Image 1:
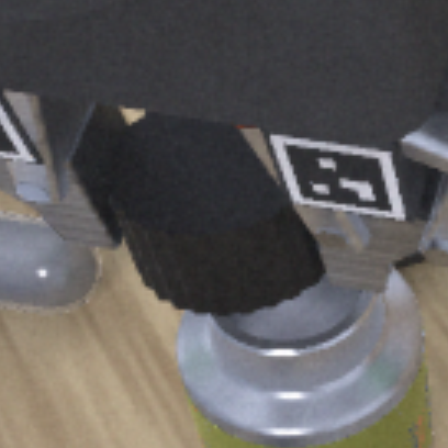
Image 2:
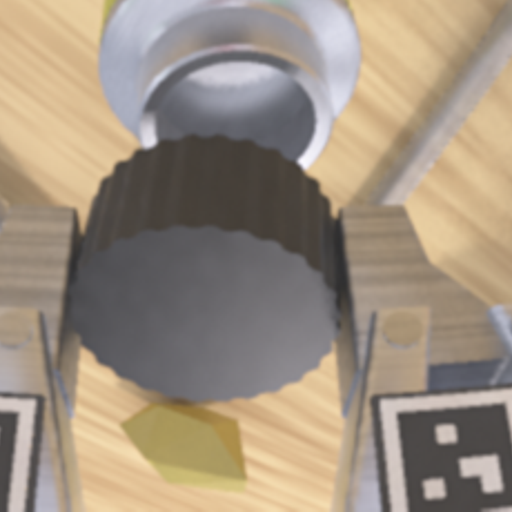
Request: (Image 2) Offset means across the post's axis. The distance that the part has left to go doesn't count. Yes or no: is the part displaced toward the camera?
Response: No

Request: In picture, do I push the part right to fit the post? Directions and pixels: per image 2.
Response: Yes

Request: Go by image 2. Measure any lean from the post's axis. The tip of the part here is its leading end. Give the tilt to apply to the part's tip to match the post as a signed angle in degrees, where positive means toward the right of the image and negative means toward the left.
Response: -6°

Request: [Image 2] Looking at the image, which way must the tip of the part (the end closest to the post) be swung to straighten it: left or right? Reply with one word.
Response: left

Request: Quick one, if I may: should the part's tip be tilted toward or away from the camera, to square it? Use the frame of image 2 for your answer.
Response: Toward
